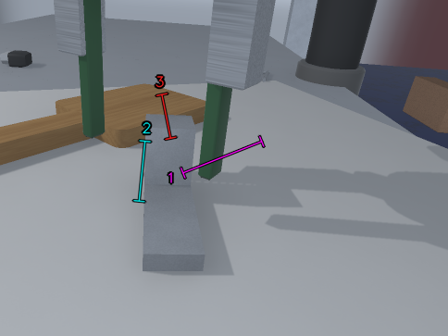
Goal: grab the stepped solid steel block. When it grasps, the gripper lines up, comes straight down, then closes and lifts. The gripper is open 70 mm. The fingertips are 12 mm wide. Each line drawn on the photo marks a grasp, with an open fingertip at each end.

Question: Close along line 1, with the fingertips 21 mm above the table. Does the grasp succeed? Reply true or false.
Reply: false
